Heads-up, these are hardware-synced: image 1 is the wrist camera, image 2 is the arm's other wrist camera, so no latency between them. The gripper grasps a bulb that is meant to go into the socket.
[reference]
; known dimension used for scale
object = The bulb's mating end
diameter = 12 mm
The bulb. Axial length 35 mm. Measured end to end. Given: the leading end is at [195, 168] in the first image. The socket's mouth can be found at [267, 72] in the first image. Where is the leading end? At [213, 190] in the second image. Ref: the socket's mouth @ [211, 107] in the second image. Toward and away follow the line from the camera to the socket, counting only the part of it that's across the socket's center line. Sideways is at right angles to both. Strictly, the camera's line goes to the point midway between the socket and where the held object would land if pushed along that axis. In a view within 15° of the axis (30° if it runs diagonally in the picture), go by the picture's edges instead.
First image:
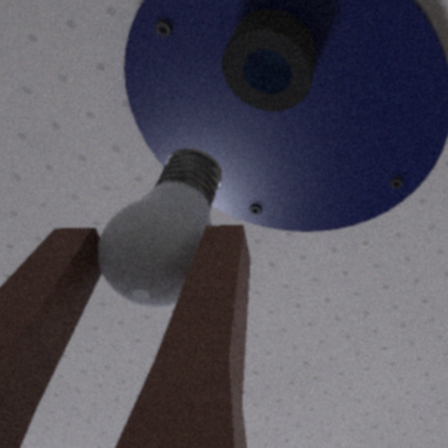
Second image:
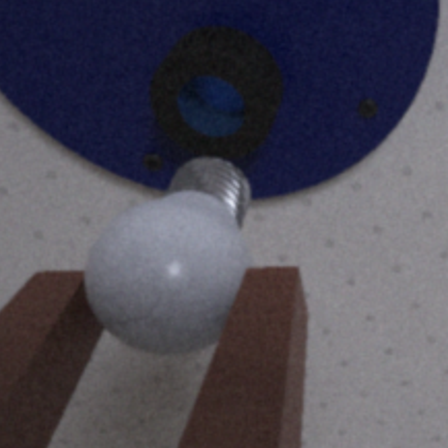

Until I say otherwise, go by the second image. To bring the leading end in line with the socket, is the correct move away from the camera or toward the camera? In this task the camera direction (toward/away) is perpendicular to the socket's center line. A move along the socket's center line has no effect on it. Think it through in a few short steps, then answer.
The second image: leading end at [213, 190], socket at [211, 107]
The first image: leading end at [195, 168], socket at [267, 72]
Let g be the gap along the axis, d the offset away from the second image's camera, and s the offset to the right in the second image
s ≈ 6.3 mm
In the second image it looks 11.3 mm out along the axis: 0.48 g + 0.87 d - 0.03 s = 11.3
In the first image it looks 24.8 mm out along the axis: 0.47 g - 0.87 d - 0.15 s = 24.8
Solving: g = 39.2 mm, d = -8.4 mm
=> away
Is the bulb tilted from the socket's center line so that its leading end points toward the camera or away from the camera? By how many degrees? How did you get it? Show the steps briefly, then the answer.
If it were straight, the bulb would be seen about 34° from end-on
It's seen about 30° from end-on
Its back end leans 34 - 30 = 4° toward the camera, so its leading end points away from the camera
=> away, 4°
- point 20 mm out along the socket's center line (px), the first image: [254, 110]
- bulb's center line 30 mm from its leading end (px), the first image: [150, 272]
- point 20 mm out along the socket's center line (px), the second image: [185, 154]
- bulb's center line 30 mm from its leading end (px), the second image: [163, 299]
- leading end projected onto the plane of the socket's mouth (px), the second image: [259, 89]
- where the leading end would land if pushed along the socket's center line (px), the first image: [232, 84]
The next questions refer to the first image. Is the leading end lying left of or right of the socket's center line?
left
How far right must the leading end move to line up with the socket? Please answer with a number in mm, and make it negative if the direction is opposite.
+7.3
